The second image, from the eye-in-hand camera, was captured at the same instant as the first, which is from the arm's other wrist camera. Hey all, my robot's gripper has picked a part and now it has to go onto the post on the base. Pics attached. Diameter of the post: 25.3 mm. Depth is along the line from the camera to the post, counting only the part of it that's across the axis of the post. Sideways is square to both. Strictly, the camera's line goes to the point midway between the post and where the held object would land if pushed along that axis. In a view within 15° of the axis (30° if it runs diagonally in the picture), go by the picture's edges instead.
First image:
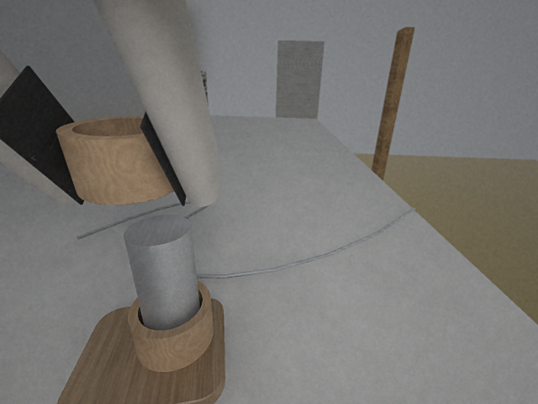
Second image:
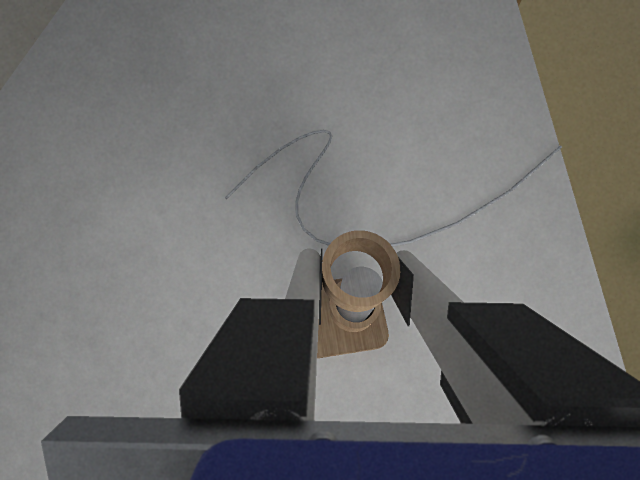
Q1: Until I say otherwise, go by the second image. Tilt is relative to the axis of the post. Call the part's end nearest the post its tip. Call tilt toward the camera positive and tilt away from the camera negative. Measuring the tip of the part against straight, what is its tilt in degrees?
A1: -3°
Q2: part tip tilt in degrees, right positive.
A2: -2
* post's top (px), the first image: (158, 228)
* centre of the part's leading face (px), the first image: (135, 182)
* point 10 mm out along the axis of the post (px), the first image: (154, 206)
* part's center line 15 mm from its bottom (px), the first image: (126, 143)
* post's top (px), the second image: (362, 287)
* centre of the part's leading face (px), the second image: (356, 276)
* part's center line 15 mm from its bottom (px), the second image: (359, 269)
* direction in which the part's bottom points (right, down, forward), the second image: [-0.02, 0.35, 0.94]
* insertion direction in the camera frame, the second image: [-0.01, 0.41, 0.91]
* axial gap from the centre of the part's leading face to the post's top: 20 mm
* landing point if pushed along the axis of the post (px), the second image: (352, 286)
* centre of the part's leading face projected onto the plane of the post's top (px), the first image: (144, 228)
